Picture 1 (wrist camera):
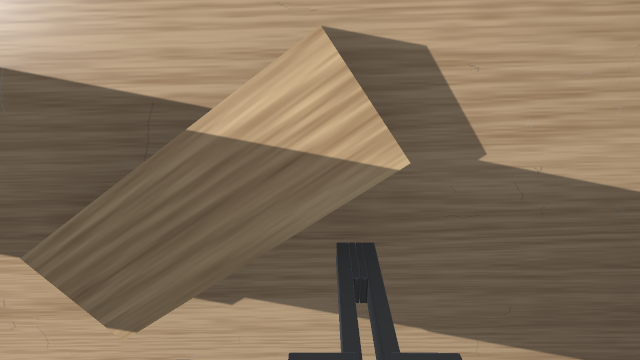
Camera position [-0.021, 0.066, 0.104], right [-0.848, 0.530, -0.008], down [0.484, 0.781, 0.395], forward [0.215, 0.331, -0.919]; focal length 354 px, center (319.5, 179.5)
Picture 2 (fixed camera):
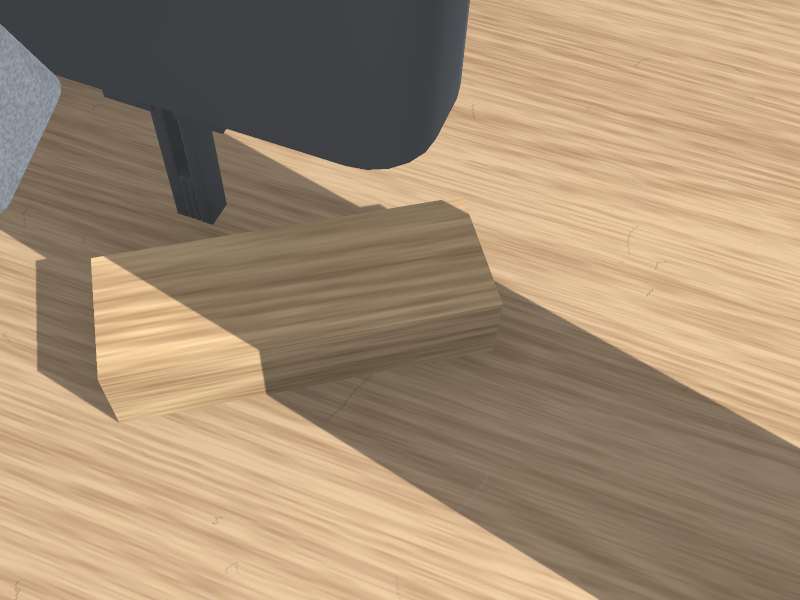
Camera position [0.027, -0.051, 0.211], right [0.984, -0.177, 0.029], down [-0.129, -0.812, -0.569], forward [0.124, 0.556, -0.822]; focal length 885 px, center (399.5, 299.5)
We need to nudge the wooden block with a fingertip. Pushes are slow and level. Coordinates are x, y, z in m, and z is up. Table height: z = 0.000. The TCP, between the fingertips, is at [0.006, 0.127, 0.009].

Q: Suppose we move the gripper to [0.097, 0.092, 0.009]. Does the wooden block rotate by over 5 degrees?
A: Yes

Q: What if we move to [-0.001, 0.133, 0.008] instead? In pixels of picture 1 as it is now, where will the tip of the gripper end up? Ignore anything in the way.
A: [380, 253]

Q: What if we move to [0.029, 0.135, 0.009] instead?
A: [307, 300]
